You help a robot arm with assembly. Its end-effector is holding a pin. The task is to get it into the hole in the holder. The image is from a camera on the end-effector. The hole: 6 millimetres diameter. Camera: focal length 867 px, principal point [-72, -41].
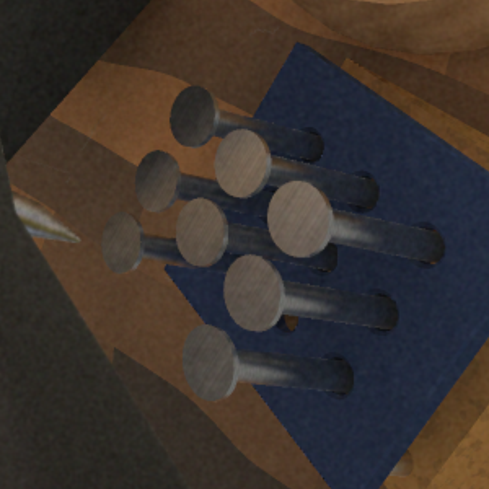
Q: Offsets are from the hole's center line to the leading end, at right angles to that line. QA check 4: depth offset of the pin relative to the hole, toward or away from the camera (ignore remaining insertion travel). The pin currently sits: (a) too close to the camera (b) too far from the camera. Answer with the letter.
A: a
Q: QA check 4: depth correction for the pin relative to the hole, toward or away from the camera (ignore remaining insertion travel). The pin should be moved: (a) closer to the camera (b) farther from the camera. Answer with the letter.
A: b
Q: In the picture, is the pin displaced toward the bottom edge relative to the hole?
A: No
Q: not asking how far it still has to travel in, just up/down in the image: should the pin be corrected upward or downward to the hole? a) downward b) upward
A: a
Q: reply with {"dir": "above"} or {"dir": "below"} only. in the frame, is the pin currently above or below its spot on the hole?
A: {"dir": "above"}
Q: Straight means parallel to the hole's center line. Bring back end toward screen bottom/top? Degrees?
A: Toward screen bottom, 15°
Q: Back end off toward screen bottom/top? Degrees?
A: Toward screen top, 15°
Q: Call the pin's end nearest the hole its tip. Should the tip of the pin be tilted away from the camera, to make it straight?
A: Yes
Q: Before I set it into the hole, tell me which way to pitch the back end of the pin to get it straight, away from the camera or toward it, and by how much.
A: Toward the camera by 18°
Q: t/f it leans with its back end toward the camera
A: false
